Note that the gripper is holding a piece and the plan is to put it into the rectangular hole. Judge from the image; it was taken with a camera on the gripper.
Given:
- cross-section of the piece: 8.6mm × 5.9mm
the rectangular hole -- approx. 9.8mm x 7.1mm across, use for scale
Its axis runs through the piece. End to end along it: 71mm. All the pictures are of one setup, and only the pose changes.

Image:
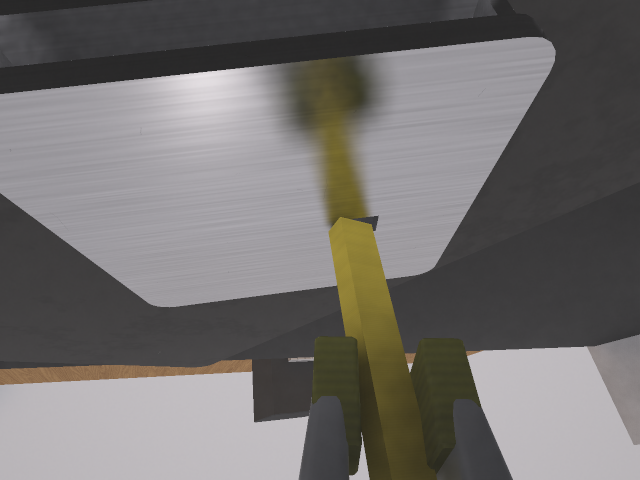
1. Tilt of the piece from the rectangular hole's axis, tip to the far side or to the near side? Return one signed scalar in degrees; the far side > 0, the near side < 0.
6.7

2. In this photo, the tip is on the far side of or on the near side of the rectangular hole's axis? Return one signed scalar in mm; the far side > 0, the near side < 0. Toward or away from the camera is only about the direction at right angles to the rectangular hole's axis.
-1.0

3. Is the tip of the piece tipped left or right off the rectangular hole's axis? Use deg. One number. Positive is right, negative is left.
-0.8
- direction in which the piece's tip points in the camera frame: [-0.12, -0.81, 0.58]

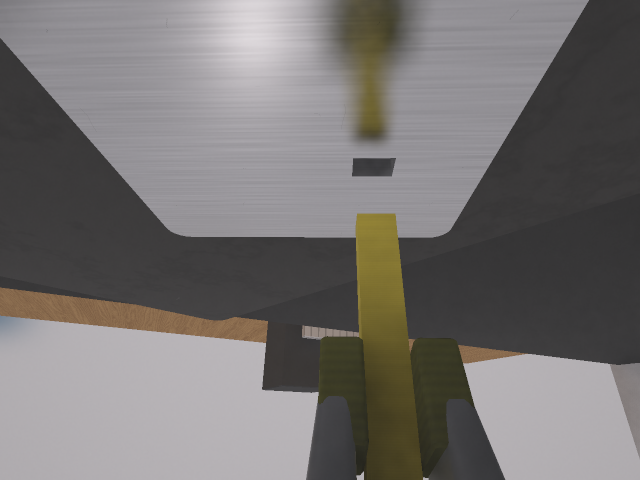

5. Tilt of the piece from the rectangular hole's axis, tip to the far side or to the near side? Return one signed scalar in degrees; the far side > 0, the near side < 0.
4.3

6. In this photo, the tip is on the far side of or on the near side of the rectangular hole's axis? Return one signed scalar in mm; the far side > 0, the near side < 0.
3.4

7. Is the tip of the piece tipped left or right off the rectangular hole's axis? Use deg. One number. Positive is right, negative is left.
-0.8
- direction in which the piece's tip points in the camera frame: [0.02, -0.86, 0.51]

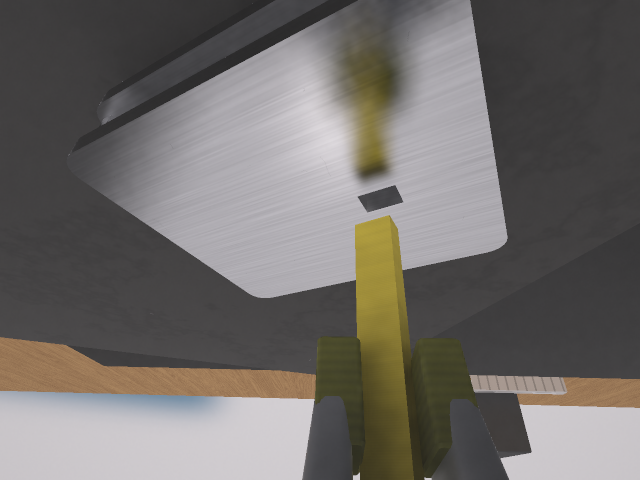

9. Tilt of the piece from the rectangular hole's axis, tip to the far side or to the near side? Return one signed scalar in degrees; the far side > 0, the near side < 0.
1.2

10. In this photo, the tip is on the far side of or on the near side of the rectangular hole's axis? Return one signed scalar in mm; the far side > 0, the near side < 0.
-0.7

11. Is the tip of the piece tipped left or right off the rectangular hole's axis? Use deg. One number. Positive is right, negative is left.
0.4
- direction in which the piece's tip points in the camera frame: [0.04, -0.81, 0.58]

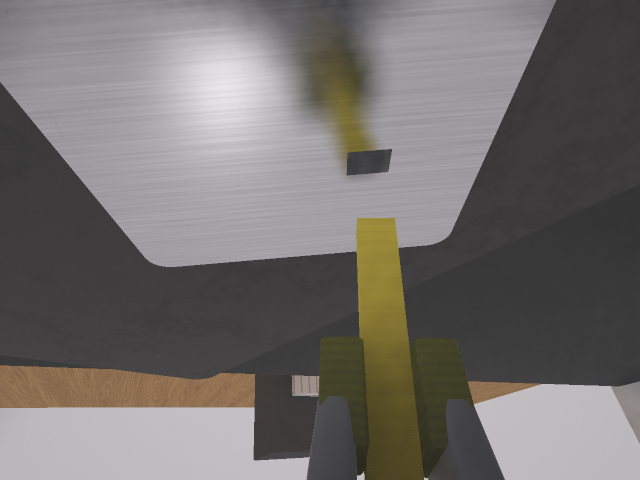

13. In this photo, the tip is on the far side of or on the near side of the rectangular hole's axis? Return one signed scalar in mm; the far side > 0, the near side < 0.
11.1

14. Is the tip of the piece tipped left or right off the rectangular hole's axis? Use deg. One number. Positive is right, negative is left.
6.0
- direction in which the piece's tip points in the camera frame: [0.03, -0.82, 0.56]

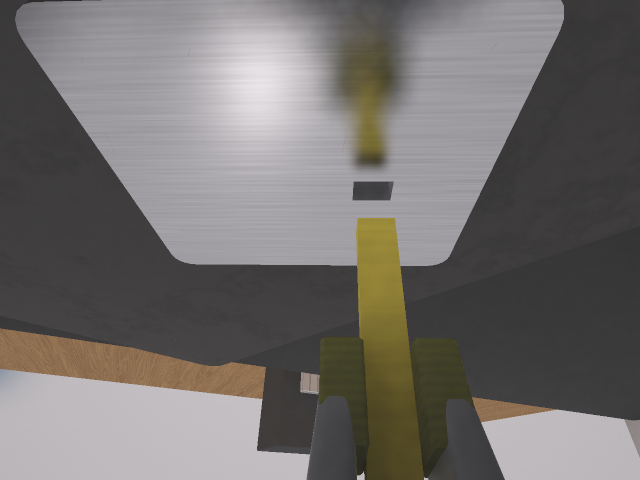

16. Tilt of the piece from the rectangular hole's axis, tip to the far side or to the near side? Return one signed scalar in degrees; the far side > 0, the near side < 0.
0.0

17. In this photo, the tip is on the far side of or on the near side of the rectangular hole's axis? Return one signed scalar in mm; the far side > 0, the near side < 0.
0.0

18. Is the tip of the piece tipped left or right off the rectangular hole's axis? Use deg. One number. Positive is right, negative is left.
0.0
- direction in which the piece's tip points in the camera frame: [0.03, -0.82, 0.56]

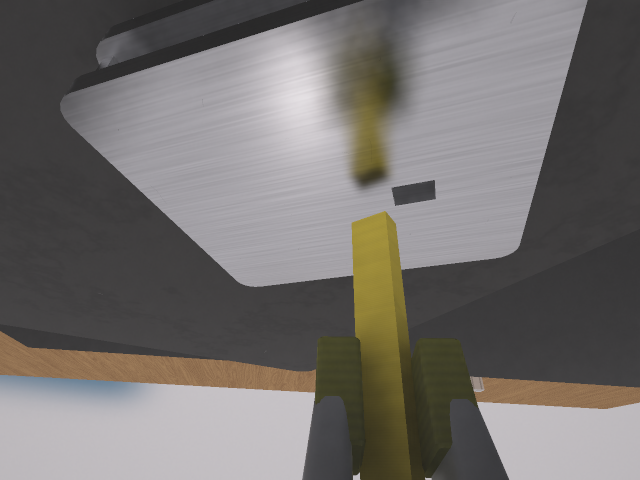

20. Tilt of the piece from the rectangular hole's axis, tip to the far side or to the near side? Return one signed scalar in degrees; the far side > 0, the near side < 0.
-0.7

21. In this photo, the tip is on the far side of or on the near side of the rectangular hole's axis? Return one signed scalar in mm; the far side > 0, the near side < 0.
0.2

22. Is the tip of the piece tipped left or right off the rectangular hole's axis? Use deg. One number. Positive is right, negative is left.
-0.1
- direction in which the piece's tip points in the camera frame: [0.02, -0.84, 0.54]
